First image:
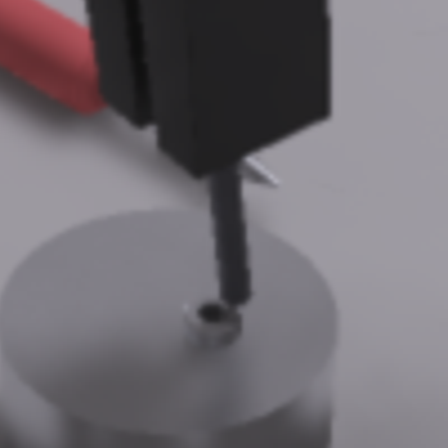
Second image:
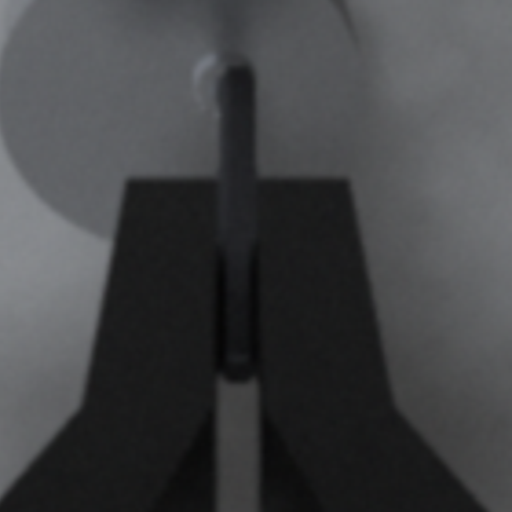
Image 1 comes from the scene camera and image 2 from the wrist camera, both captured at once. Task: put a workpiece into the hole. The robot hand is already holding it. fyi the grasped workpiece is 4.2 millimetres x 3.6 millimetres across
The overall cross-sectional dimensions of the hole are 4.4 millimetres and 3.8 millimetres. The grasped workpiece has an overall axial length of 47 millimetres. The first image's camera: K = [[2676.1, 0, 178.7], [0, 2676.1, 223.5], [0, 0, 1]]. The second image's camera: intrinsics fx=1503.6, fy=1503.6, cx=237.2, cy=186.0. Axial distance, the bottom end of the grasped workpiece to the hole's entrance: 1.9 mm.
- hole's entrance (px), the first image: [212, 312]
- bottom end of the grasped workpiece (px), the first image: [236, 298]
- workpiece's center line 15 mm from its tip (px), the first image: [227, 208]
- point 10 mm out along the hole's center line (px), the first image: [213, 253]
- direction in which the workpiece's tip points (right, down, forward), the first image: [0.09, 0.78, 0.62]
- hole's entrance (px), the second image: [226, 90]
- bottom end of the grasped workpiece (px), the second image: [237, 77]
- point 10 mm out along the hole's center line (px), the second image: [231, 135]
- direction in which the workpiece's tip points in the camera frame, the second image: [0.00, -0.63, 0.78]
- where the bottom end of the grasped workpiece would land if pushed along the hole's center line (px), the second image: [236, 69]
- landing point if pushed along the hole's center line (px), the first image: [236, 310]
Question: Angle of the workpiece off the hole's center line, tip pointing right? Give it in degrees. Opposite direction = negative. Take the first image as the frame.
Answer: 6
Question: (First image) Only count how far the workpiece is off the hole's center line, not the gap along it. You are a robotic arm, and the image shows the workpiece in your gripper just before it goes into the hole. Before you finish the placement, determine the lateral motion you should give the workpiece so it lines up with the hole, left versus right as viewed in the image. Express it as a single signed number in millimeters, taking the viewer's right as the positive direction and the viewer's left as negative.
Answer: -3 mm
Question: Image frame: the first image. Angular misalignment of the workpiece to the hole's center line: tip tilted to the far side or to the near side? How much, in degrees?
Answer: 0°
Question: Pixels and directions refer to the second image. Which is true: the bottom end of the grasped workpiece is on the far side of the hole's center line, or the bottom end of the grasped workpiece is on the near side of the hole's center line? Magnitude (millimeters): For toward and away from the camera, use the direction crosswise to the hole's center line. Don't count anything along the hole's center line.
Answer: near side, 3 mm
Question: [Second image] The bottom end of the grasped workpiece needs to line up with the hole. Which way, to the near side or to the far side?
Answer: far side
